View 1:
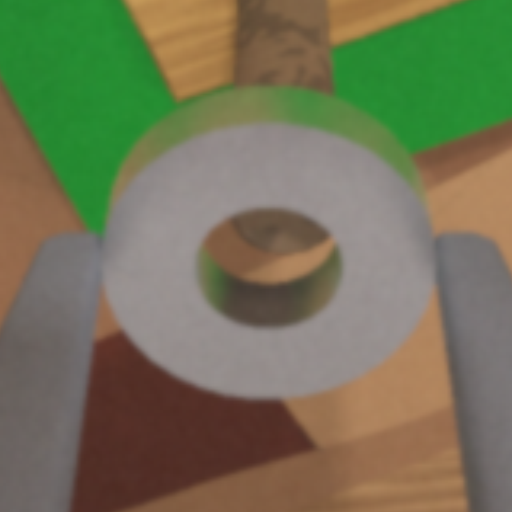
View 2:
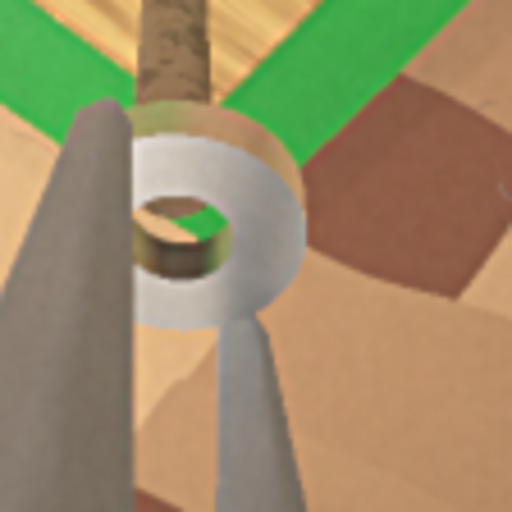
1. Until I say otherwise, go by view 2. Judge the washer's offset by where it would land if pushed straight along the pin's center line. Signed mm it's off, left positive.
-1 mm
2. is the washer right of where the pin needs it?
yes
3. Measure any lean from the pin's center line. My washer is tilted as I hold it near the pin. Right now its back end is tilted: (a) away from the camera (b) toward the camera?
a
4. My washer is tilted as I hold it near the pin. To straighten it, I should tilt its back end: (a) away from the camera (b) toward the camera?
b
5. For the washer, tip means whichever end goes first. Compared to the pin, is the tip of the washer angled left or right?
Right.
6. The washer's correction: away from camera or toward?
Toward the camera.
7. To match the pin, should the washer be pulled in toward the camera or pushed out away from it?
Pulled in
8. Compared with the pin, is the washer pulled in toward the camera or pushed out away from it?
Pushed out
